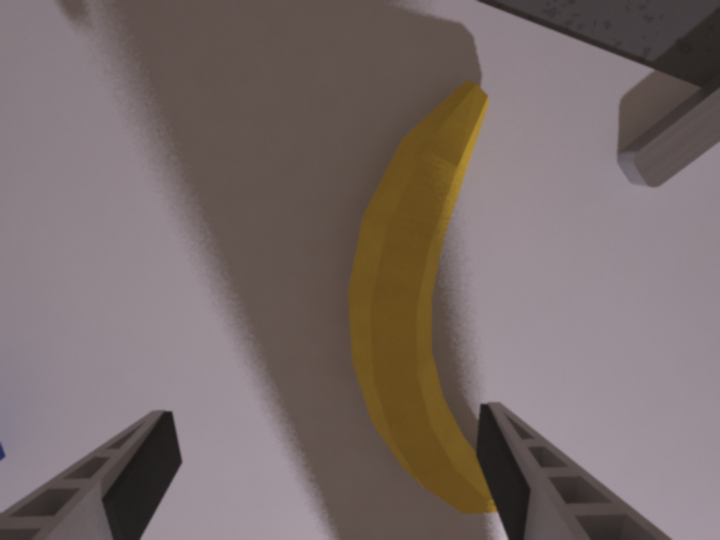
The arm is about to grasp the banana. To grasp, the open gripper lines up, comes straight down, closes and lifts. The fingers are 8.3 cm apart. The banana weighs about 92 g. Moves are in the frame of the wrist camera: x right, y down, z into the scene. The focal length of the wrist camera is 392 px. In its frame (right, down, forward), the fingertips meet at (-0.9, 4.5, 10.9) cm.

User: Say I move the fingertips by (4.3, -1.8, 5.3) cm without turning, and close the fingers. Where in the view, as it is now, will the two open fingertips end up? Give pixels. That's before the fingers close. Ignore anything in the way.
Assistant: (342, 337) and (543, 333)

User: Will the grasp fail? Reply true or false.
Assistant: false
